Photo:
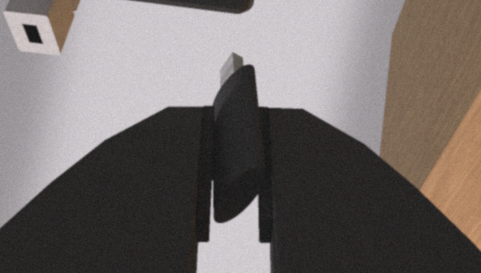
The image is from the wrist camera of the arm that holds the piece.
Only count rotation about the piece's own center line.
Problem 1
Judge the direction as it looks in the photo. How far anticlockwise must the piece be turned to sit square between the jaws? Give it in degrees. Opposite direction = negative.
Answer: 31

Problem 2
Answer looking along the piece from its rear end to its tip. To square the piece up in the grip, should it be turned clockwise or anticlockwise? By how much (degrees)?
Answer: 31° anticlockwise
